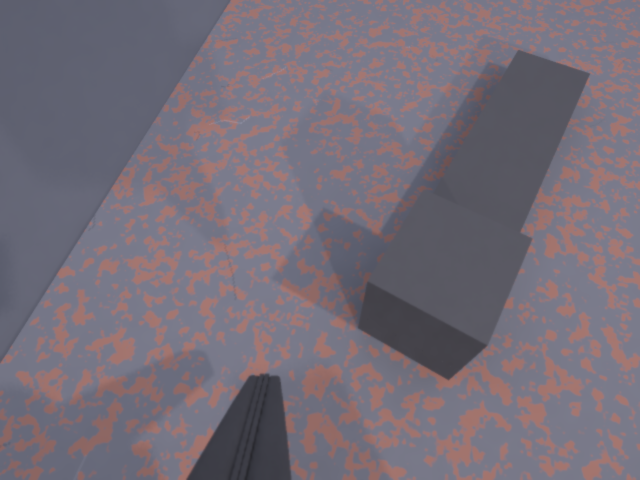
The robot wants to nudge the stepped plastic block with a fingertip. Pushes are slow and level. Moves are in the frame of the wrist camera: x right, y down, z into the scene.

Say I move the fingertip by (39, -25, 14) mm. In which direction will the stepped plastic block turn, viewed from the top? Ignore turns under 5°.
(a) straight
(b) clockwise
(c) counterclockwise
a
